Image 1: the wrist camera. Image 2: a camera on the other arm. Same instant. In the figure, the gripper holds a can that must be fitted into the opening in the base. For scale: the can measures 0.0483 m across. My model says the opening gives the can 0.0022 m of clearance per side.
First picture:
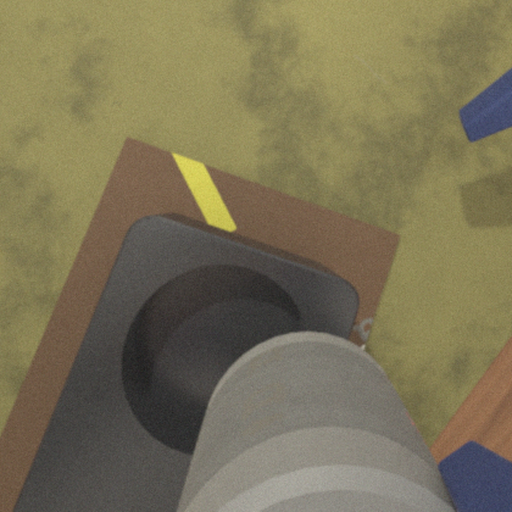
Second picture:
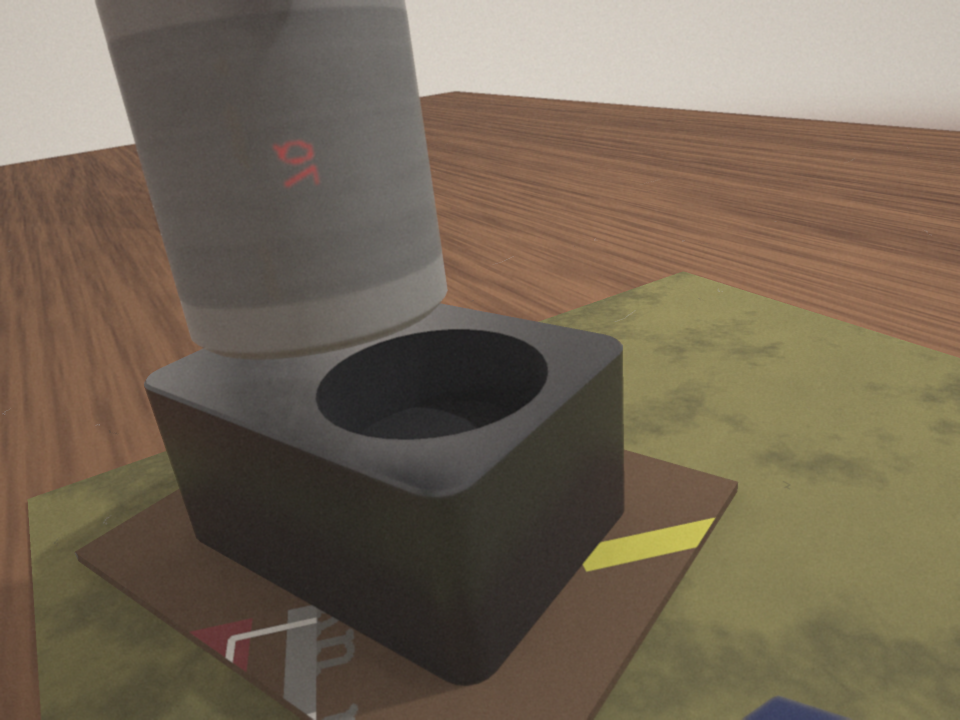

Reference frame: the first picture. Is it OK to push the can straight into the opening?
Not yet. Tilt the can's rear end 4.8° right and 2.4° closer to the camera, pivoting on its leading end. Shift the can 19 mm left and 14 mm closer to the camera. Then push it straight in.
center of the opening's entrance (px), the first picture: (218,358)
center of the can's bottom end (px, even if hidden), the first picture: (303,429)
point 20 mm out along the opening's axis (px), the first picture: (216,382)
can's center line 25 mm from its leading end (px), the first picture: (310,491)
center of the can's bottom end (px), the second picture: (324,316)
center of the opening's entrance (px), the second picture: (432,376)
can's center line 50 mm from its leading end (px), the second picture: (263,32)
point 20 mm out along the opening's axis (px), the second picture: (420,294)
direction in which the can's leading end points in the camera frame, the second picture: [0.12, 0.93, 0.36]
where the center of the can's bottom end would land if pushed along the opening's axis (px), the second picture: (346,422)
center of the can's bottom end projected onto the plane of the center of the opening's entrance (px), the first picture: (293,394)
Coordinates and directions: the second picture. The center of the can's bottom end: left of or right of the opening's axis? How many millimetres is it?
left, 20 mm
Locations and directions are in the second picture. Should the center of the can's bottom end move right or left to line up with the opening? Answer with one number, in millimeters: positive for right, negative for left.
20
